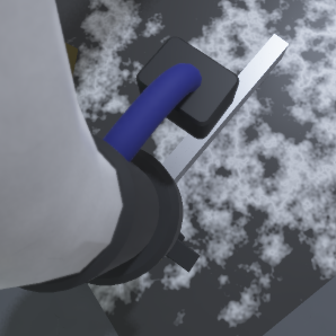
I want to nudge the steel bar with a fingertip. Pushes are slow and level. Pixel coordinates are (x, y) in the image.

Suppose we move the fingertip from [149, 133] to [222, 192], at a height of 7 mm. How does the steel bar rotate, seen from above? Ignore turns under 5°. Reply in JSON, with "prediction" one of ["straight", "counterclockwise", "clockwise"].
{"prediction": "counterclockwise"}

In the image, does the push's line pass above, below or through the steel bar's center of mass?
Below it

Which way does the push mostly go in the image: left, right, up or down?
right
